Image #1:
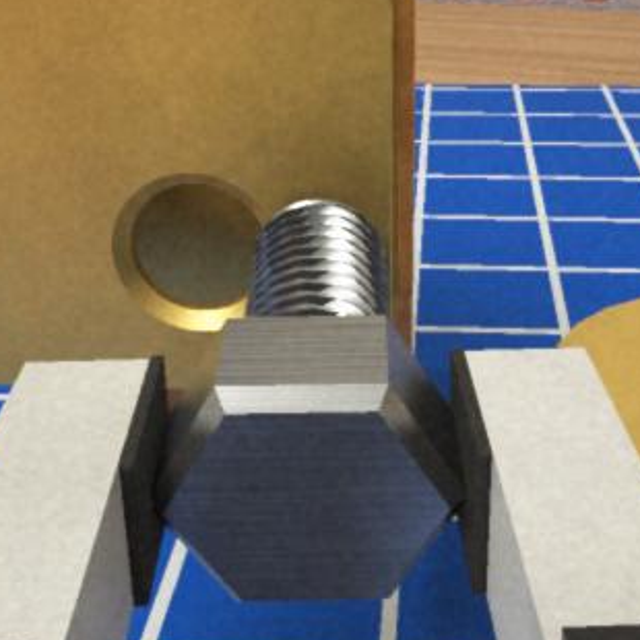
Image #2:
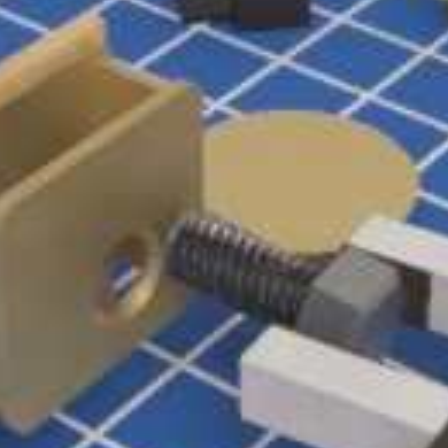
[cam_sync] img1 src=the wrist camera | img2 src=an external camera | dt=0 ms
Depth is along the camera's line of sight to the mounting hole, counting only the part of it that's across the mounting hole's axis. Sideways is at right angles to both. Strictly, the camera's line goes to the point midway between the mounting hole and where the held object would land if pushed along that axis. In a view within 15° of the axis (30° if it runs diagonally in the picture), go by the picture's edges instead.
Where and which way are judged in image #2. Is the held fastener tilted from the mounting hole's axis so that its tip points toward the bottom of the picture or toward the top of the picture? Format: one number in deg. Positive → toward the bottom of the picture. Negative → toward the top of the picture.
-1
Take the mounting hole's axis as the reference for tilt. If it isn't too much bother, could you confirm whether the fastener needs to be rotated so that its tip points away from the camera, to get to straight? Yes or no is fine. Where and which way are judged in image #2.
Yes
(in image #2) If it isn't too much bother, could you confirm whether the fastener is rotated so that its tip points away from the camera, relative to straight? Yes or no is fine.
No
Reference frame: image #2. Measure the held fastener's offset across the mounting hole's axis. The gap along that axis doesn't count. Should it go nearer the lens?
Yes
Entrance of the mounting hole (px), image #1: (196, 254)
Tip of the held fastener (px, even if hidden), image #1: (319, 253)
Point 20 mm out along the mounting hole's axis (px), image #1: (157, 327)
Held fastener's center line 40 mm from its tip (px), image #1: (308, 470)
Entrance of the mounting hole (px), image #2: (127, 278)
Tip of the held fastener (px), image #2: (181, 239)
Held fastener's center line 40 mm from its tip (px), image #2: (350, 326)
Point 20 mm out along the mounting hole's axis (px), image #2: (207, 318)
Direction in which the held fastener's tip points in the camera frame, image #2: [-0.83, -0.43, 0.34]
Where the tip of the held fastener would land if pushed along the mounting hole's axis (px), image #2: (177, 237)
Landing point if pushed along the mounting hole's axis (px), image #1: (320, 249)
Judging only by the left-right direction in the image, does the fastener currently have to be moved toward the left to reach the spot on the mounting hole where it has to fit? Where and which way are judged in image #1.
Yes
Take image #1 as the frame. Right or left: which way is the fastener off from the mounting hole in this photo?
It's off to the right.
